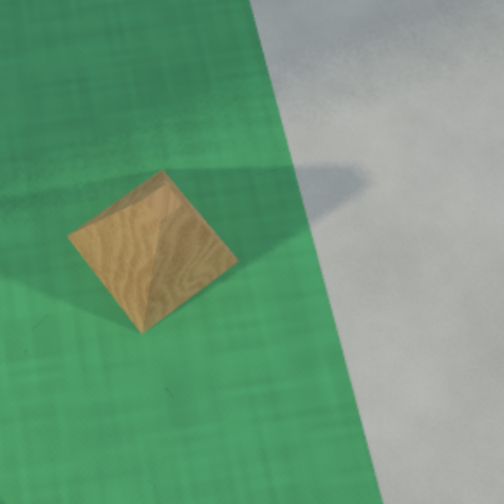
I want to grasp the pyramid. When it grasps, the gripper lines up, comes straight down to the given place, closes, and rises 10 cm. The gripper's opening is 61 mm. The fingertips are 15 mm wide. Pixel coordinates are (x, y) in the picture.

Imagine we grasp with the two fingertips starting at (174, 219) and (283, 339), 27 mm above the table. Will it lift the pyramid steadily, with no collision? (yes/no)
no
